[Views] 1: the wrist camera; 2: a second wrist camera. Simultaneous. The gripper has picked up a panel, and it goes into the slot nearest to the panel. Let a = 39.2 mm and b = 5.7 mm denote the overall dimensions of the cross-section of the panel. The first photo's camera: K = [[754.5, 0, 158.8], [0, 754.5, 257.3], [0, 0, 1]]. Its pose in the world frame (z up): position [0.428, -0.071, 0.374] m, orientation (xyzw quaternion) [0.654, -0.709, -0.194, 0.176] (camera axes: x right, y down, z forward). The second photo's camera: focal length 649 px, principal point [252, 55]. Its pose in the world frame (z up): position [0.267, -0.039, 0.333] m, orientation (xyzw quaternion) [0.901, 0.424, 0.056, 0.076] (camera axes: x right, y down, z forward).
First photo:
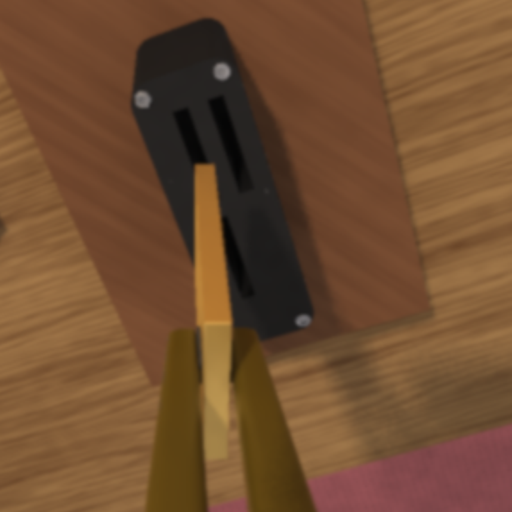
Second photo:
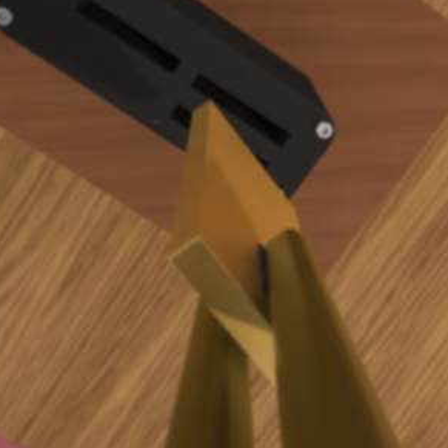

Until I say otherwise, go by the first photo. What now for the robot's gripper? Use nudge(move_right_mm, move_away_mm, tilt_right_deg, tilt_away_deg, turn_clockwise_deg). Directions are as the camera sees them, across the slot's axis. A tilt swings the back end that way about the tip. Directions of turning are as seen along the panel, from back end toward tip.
nudge(0.0, 0.0, 1, 0, -19)
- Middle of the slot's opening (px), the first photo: [197, 157]
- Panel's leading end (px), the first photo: [204, 221]
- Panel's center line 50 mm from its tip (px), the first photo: [210, 312]
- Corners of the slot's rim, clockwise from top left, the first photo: [172, 112], [188, 106], [221, 199], [206, 204]
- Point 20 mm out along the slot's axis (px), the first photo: [199, 179]
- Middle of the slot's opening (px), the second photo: [241, 110]
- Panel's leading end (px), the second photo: [244, 161]
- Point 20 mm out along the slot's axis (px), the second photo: [242, 127]
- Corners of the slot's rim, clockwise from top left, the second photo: [199, 72], [291, 134], [281, 147], [189, 86]
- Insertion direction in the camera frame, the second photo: [-0.04, -0.19, 0.98]
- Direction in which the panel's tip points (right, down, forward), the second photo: [-0.04, -0.17, 0.98]
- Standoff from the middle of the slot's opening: 51.5 mm
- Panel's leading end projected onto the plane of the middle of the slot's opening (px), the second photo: [241, 110]
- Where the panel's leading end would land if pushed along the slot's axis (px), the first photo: [197, 157]
